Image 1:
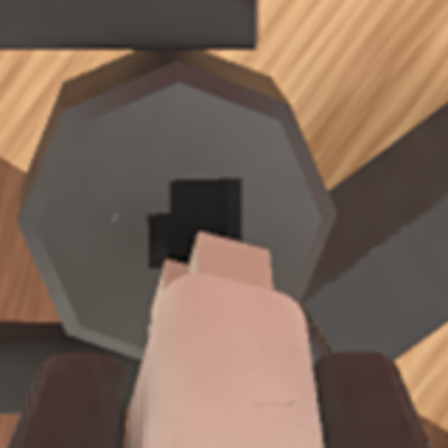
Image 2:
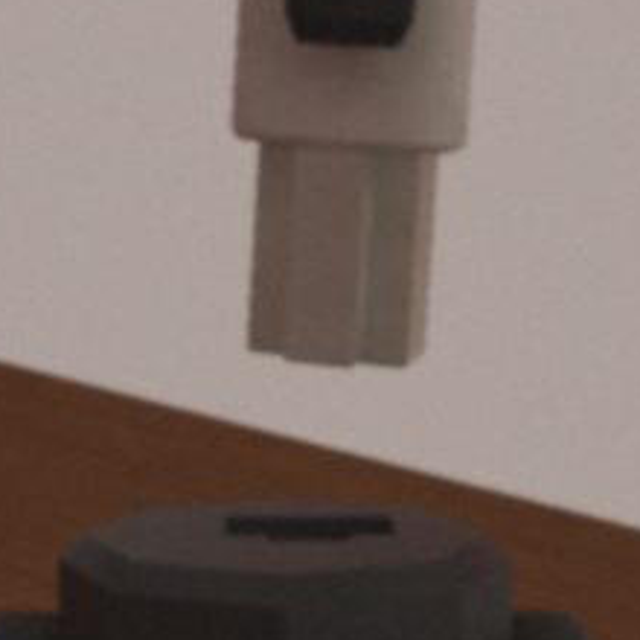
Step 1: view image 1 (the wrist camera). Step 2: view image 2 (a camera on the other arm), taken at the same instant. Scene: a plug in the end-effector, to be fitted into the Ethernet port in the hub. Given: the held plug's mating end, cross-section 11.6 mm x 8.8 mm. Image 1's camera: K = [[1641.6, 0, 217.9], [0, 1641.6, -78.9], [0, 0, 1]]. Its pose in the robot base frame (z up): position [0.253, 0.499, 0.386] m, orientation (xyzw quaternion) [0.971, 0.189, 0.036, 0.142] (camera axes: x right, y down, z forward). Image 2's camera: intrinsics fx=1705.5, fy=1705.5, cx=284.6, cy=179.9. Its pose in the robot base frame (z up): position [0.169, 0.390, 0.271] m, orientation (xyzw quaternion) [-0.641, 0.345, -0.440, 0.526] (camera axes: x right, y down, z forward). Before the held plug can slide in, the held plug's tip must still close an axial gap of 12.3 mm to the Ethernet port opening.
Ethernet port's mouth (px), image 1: (206, 239)
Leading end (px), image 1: (217, 299)
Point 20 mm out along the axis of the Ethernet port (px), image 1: (227, 304)
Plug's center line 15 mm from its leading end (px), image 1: (217, 368)
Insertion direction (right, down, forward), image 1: [-0.10, -0.09, 0.99]
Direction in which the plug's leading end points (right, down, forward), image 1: [0.00, -0.15, 0.99]
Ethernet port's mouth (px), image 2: (308, 525)
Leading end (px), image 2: (336, 353)
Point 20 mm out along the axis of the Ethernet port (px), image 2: (308, 246)
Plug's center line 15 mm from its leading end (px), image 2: (350, 144)
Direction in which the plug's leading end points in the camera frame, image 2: [-0.06, 1.00, 0.07]
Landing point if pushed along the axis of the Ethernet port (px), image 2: (336, 526)
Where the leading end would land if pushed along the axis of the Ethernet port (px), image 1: (205, 259)
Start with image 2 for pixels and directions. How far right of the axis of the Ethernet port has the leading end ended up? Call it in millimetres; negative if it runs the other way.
2
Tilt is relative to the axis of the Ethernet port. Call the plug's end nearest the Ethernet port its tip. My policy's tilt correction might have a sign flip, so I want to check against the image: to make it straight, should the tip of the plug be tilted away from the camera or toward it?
The tip should be tilted toward the camera.
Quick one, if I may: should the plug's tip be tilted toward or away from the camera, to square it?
Toward
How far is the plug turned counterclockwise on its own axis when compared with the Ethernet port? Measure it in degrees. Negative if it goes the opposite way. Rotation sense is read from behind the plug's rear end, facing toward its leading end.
-15.5
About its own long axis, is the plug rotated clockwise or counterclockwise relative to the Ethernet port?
Clockwise
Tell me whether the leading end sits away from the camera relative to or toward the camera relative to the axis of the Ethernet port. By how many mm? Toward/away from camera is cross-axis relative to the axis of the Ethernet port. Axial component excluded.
0 mm
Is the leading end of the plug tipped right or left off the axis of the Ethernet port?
Left
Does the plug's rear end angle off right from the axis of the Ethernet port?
Yes
